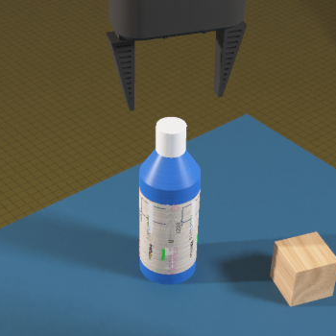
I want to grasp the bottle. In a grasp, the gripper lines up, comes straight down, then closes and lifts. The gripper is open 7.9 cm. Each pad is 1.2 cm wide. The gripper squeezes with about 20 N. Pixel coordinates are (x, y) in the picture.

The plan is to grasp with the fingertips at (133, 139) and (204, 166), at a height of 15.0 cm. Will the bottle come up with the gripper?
Yes
